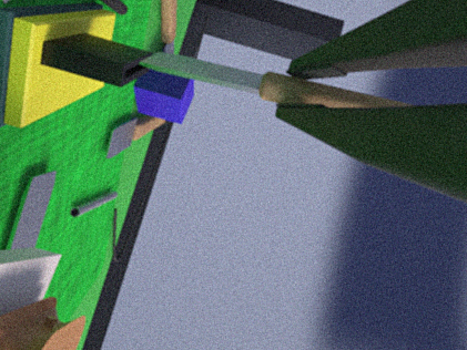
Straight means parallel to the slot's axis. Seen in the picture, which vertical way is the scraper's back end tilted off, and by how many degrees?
Up, 3.1°
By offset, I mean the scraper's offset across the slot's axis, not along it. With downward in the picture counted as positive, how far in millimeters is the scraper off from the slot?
-6.1 mm
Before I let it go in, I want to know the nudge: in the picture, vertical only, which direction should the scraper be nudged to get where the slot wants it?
Down
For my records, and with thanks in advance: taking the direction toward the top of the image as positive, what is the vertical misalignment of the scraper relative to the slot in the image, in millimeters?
+6.1 mm
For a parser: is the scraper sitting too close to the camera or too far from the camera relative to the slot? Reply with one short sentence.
It is too close to the camera.
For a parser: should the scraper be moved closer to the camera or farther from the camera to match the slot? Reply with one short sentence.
It should be moved farther from the camera.
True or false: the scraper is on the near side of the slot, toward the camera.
True
